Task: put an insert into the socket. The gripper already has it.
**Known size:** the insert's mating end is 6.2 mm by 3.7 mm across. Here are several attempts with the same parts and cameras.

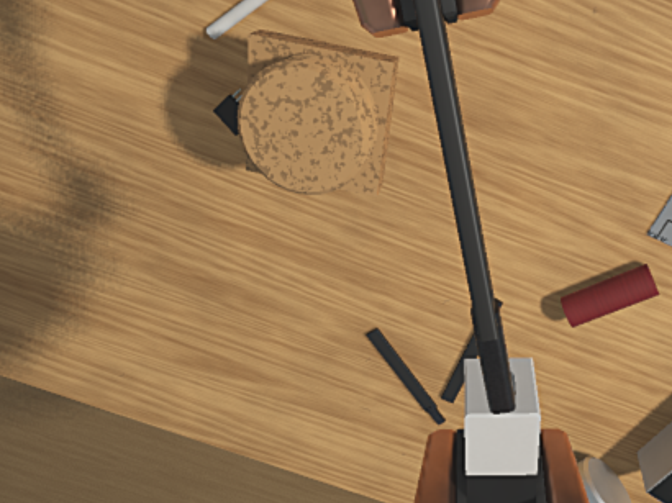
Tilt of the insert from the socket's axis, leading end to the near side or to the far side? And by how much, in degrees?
near side, 13°
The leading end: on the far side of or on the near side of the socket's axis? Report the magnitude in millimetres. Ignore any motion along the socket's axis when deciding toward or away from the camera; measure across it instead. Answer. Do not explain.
near side, 7.5 mm
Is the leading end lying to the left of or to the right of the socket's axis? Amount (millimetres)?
right, 0.4 mm
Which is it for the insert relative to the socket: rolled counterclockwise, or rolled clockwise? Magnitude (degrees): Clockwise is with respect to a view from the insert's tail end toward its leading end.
0°

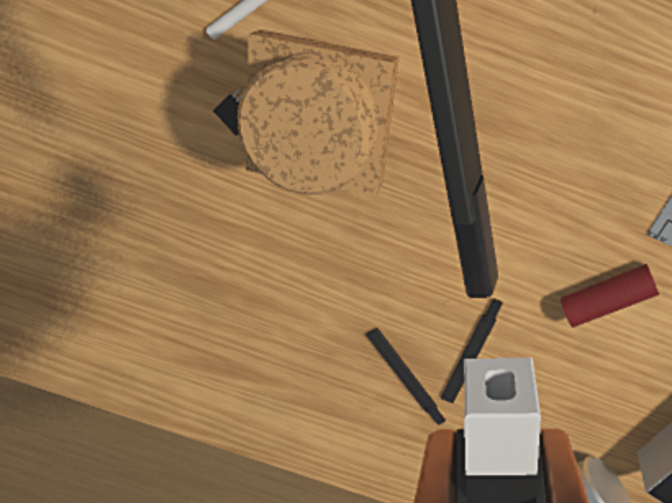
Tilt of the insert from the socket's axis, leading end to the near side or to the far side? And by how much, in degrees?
0°
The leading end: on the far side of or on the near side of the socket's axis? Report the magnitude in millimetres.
near side, 1.4 mm
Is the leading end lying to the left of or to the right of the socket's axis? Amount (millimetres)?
left, 2.6 mm
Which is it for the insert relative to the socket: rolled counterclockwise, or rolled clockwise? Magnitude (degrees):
clockwise, 13°

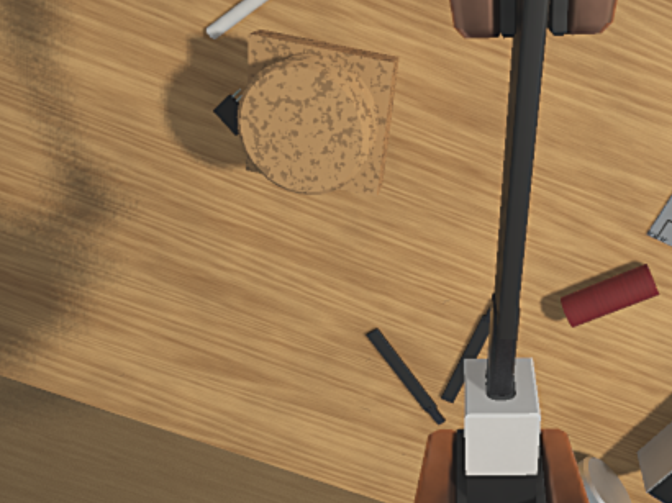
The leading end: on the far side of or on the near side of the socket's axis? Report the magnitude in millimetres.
far side, 0.1 mm
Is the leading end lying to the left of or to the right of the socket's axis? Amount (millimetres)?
left, 0.2 mm
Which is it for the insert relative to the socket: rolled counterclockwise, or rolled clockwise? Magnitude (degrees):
counterclockwise, 2°

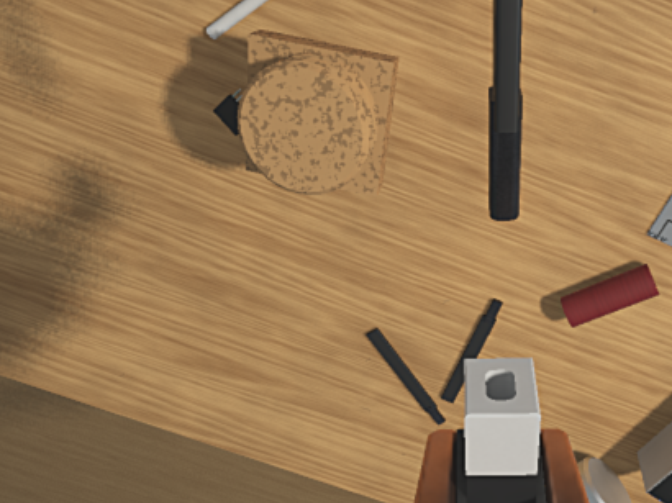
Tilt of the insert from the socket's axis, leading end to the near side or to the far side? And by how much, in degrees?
0°
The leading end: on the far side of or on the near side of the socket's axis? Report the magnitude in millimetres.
0.0 mm
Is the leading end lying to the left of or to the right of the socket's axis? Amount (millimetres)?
0.0 mm
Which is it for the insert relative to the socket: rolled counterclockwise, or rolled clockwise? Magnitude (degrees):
0°

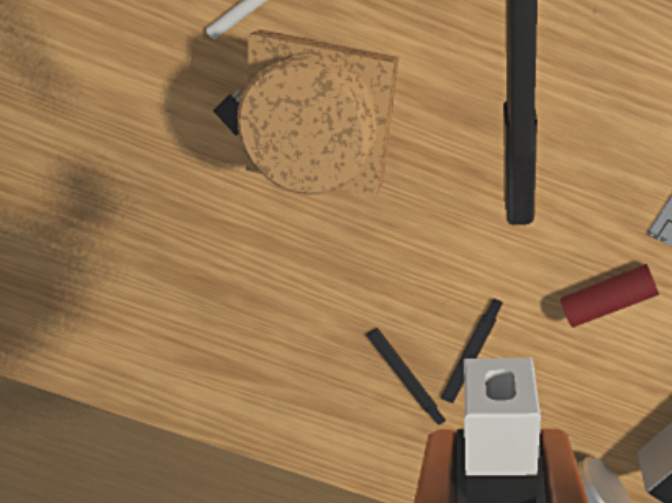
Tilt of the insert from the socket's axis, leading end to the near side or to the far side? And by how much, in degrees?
far side, 13°
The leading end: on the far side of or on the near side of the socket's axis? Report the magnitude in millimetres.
far side, 4.1 mm
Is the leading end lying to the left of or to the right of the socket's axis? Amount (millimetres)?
right, 2.0 mm
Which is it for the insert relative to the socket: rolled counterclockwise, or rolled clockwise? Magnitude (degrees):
counterclockwise, 1°

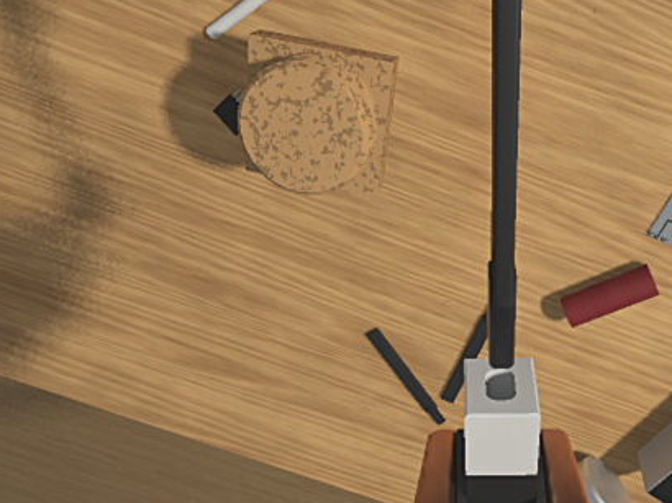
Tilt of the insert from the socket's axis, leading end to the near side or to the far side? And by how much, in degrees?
0°
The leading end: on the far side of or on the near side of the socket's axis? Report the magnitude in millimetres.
near side, 0.2 mm
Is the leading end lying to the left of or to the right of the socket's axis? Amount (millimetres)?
0.0 mm
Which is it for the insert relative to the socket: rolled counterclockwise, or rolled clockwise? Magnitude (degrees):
0°

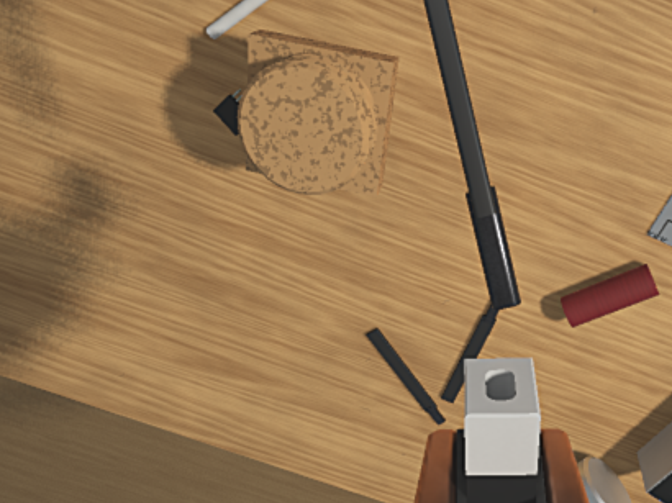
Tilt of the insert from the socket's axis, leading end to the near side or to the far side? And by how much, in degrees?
near side, 23°
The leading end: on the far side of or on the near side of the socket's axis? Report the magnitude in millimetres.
near side, 6.3 mm
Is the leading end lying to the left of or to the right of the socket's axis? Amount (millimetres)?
right, 0.6 mm
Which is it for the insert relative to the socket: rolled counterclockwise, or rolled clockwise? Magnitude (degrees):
counterclockwise, 1°
